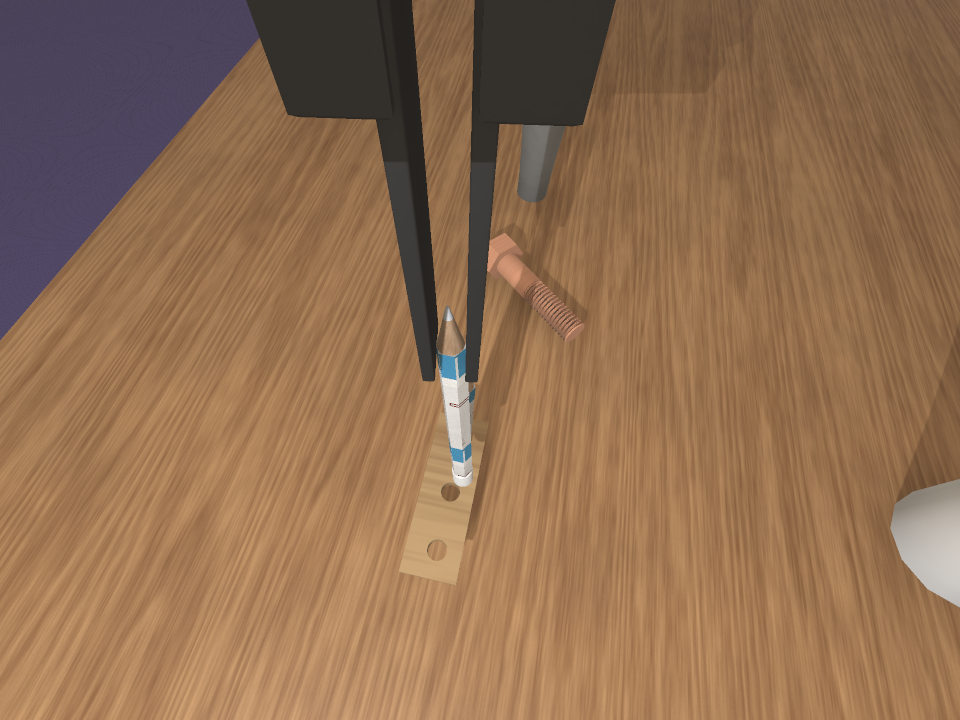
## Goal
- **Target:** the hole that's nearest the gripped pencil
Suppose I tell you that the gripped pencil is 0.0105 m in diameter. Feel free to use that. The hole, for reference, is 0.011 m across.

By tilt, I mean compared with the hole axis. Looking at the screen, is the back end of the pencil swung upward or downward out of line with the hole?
upward
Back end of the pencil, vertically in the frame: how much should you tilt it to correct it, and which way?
6.8°, down
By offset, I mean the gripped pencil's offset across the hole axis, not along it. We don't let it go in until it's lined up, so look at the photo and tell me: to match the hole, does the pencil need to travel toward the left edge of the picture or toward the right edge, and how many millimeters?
Toward the left edge, 7 mm
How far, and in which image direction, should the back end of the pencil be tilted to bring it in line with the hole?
2.8° to the right
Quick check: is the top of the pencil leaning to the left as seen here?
Yes.
